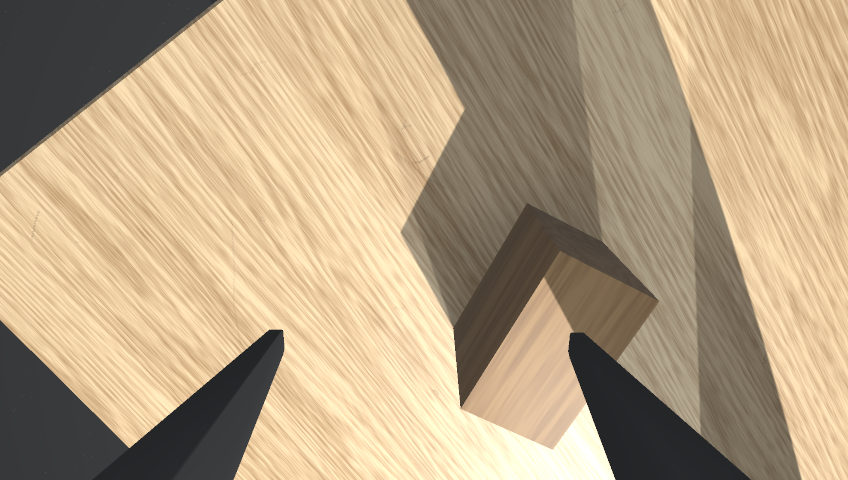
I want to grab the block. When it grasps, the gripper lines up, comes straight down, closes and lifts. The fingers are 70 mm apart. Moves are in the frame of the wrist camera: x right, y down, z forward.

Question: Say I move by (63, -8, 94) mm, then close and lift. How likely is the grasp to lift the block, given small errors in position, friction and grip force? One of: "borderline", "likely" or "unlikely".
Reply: likely
